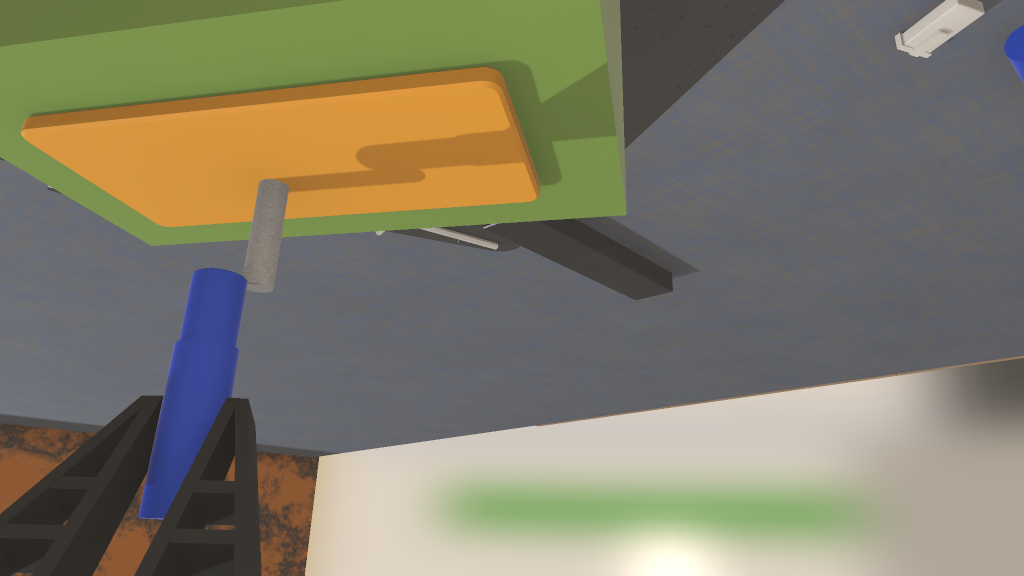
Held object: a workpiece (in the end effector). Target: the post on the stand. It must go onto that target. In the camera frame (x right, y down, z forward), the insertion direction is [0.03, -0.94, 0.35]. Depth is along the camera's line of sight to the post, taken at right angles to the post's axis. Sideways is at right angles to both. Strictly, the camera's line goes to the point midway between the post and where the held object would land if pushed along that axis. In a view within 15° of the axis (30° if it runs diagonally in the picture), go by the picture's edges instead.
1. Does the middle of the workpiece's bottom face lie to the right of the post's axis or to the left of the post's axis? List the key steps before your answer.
Leading end at (220, 277), post at (257, 287)
Gap along the axis ≈ 0.1 mm
Pushed straight on, it lands at (220, 276)
Its miss has a component of 37.8 px to the left
Scale that way ≈ 4.85 px/mm
Offset = 37.8 / 4.85 = 7.8 mm
Final answer: left
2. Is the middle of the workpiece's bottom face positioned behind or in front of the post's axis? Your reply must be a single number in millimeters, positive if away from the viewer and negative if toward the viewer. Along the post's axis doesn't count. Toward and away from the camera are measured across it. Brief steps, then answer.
Leading end at (220, 277), post at (257, 287)
Gap along the axis ≈ 0.1 mm
Pushed straight on, it lands at (220, 276)
Its miss has a component of 5.5 px toward the viewer
Scale that way ≈ 1.44 px/mm
Offset = 5.5 / 1.44 = 3.8 mm
Final answer: -3.8
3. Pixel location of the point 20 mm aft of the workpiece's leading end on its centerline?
(203, 367)
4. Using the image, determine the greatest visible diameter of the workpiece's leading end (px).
56
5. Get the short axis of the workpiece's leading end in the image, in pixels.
17
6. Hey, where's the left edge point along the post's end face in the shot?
(241, 285)
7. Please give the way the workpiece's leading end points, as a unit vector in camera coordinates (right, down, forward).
[0.03, -0.94, 0.35]
